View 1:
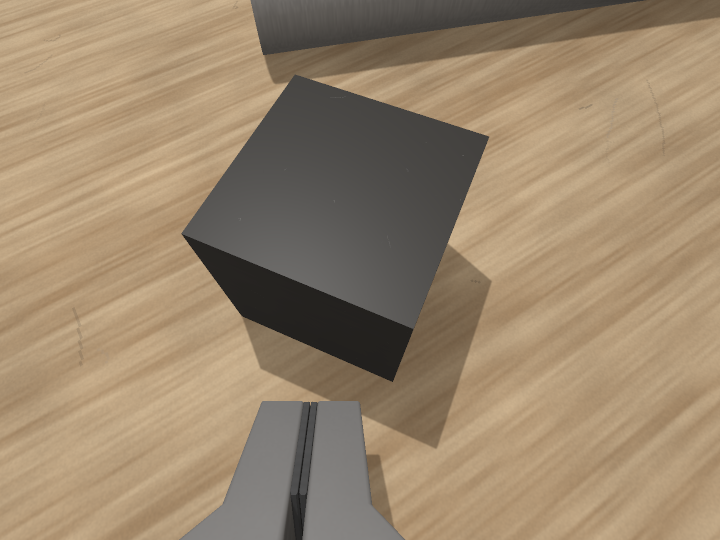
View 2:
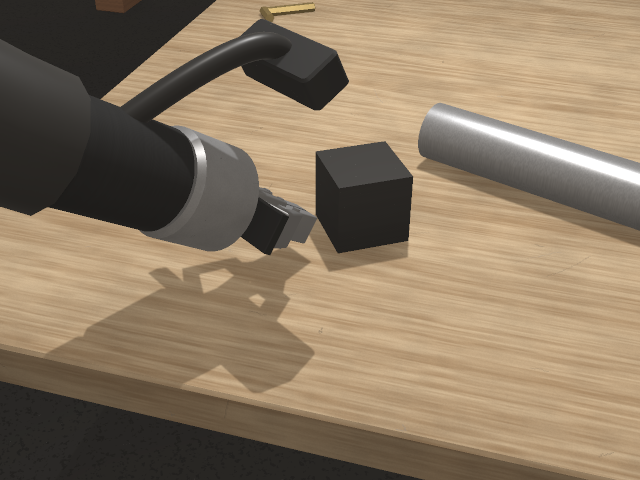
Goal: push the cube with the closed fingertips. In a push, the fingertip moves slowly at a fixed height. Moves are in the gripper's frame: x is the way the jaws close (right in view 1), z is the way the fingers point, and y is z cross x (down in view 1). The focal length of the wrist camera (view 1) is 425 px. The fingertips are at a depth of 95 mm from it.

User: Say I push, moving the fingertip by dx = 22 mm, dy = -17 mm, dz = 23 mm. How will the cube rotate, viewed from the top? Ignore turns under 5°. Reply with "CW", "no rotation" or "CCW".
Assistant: CCW

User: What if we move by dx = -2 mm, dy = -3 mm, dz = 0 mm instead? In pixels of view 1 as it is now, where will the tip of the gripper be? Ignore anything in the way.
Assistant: (302, 421)

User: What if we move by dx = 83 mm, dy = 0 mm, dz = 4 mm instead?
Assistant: (669, 417)

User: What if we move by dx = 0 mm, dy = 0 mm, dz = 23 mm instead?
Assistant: (320, 361)
